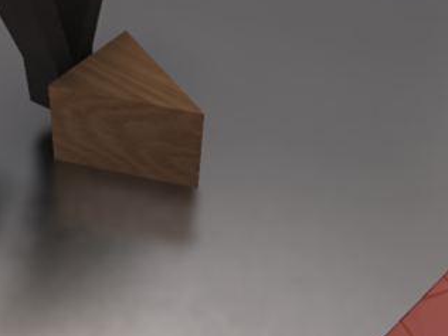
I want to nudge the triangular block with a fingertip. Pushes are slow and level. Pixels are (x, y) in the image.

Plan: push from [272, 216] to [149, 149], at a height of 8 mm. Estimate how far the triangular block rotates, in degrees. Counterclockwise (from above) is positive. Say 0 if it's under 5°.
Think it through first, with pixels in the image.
In the image, it goes mostly left.
The center of mass is at [125, 112]. Projected to the push's height, it's at [125, 135].
The push's line passes through the center of mass.
Pushing left, through the center of mass, slides it with almost no turn.
Answer: 0
